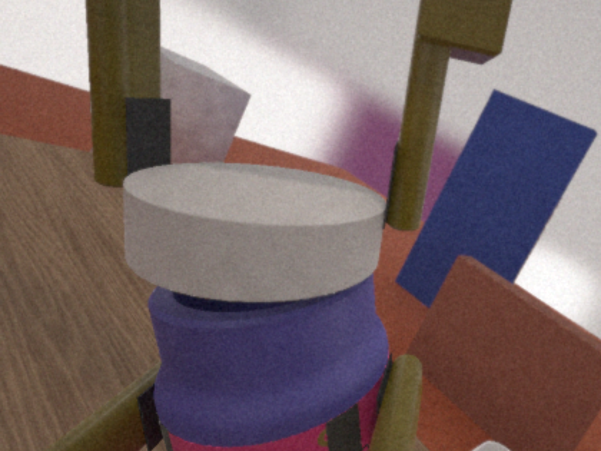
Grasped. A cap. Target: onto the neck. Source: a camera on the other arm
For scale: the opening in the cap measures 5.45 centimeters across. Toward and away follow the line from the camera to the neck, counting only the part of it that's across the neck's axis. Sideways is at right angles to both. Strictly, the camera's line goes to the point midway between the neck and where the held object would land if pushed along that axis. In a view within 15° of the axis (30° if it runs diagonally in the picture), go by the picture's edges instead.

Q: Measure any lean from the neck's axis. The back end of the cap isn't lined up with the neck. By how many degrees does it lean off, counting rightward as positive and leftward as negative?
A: +10°
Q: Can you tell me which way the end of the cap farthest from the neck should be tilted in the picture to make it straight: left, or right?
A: Left
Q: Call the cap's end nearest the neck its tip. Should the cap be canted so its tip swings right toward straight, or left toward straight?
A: Right
